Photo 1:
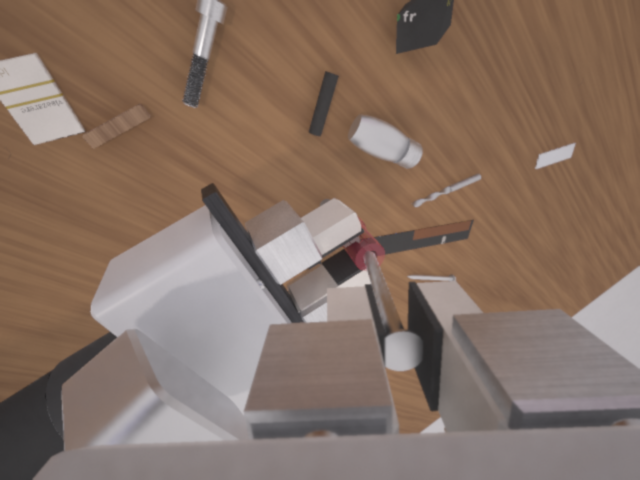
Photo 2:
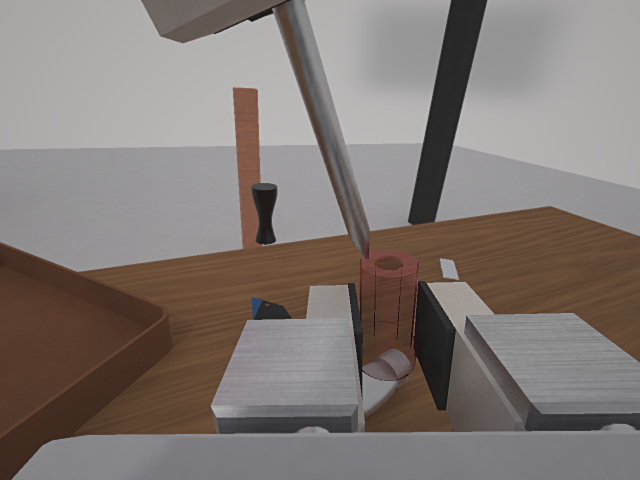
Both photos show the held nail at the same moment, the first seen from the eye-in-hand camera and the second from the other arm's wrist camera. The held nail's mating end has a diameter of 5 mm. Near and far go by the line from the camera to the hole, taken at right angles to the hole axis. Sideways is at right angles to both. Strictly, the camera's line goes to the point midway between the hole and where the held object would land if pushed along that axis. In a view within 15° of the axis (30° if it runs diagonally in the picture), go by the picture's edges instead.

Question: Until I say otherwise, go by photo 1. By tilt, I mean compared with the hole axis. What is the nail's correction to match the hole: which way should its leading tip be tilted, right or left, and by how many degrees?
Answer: Left, 8 degrees
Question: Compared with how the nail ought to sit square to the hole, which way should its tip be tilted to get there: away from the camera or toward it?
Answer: Toward it
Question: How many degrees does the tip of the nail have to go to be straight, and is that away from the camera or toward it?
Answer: 17°, toward the camera
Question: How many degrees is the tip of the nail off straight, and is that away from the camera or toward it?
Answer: 17°, away from the camera
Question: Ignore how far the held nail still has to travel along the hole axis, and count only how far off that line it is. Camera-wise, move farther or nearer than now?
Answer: Farther
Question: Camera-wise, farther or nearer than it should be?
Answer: Nearer
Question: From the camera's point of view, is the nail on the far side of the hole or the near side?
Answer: The near side
